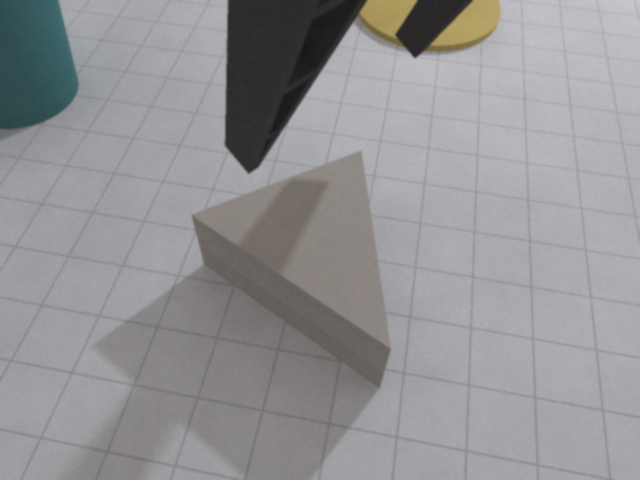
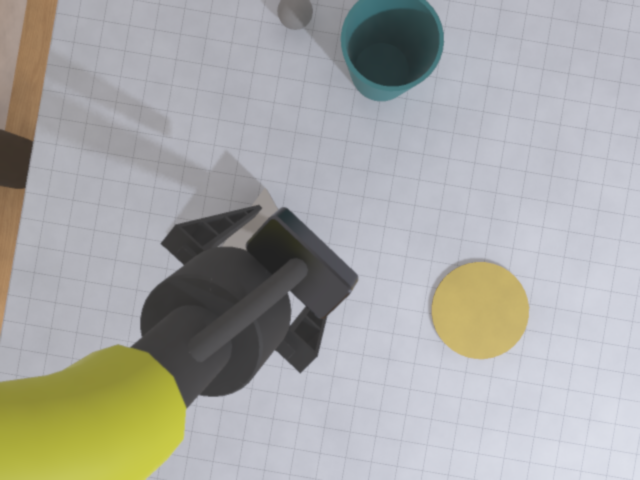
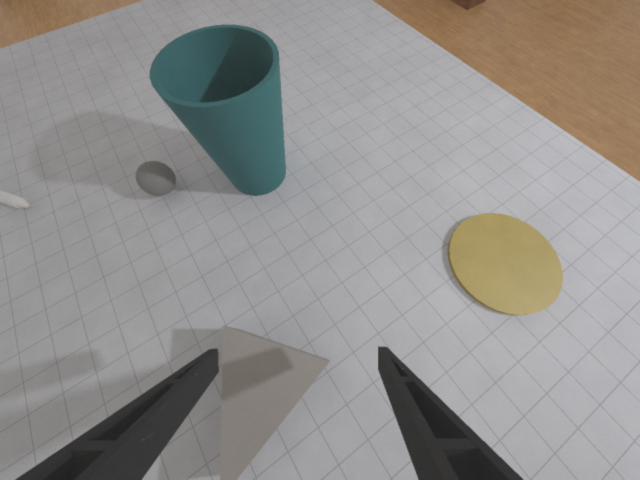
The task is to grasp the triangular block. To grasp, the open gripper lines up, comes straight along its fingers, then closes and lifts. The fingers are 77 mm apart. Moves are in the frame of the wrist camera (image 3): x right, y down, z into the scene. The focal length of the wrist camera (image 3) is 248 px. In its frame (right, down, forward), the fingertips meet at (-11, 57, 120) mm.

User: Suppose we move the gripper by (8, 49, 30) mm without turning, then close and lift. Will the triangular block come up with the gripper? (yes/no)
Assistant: no

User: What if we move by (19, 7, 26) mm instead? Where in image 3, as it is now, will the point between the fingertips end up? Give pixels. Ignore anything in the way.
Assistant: (334, 350)

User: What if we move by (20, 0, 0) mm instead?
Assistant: (338, 359)

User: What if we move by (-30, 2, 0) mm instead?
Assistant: (235, 364)

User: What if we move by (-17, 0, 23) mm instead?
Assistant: (271, 340)
